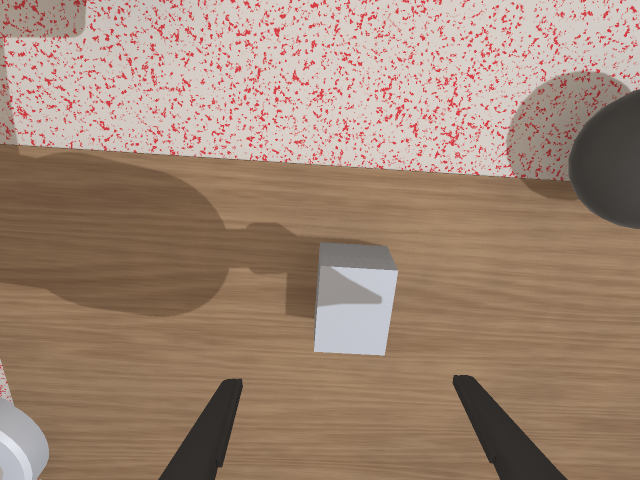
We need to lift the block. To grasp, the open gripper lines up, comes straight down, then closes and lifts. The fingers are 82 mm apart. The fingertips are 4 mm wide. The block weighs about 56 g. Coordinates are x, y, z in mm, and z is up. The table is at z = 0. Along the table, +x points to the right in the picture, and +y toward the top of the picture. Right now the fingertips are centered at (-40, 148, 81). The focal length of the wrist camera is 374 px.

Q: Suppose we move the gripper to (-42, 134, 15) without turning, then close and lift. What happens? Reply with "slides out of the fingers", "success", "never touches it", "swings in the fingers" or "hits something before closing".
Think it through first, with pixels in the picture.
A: Open fingertips: (262, 319) and (406, 317)
Their height above the table: 15 mm
Way in: clear.
The fingers overlap it by 17 mm from their tips.
Width at the pads: 38 mm
Once gripped, the pads press on it about 10° from head-on.
Weight: about 56 g
Center of mass: (351, 297), 14 mm horizontally from the middle of where it's gripped
The pads can hold that.
Answer: success

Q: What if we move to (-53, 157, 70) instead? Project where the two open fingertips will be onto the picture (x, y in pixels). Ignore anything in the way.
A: (213, 345) and (413, 342)

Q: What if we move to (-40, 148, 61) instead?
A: (251, 349) and (437, 346)

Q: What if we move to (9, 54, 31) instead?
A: (350, 446) and (485, 443)
